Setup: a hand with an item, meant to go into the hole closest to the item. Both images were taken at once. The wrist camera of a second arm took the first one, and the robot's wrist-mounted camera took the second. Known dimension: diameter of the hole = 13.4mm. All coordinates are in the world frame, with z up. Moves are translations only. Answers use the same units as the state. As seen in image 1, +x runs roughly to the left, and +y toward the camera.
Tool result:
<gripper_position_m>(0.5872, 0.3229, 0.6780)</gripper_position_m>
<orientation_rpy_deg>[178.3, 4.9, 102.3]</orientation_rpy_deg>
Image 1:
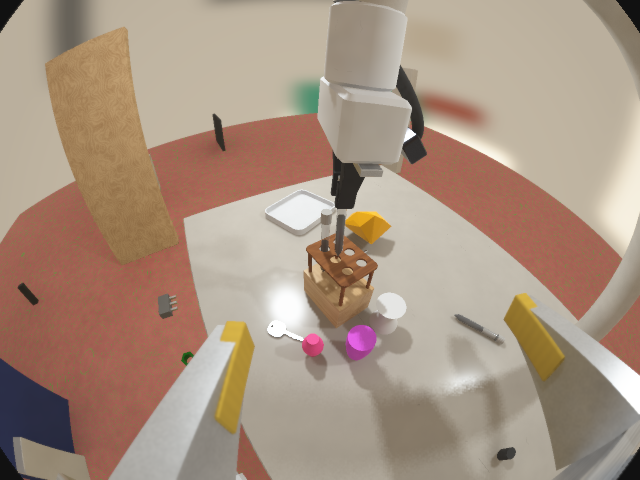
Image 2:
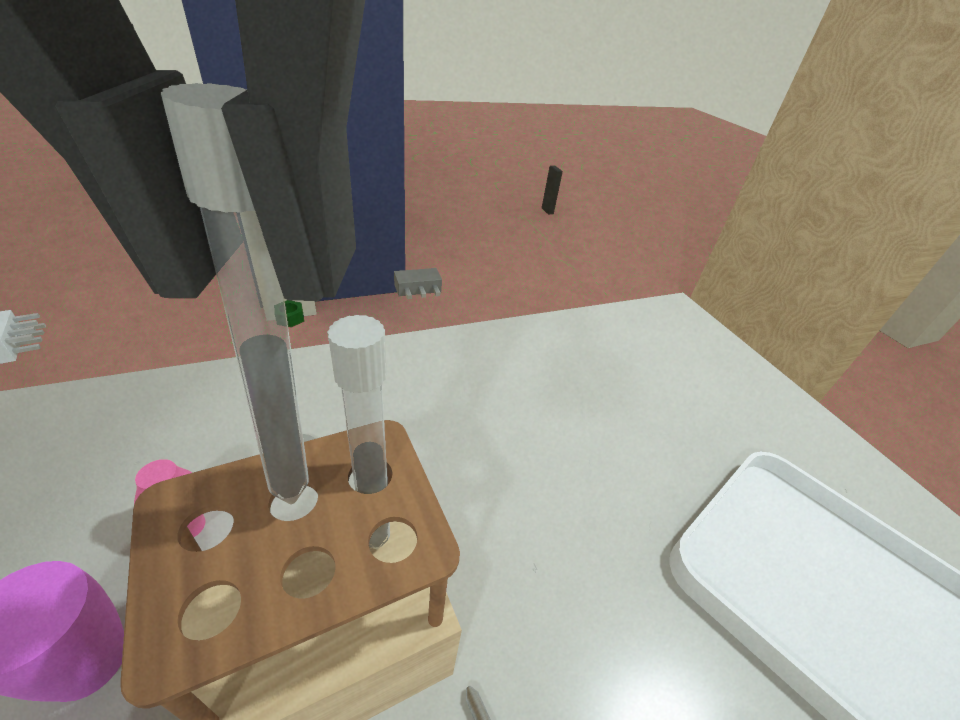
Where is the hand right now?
(0.5872, 0.3229, 0.6780)
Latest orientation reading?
[178.3, 4.9, 102.3]
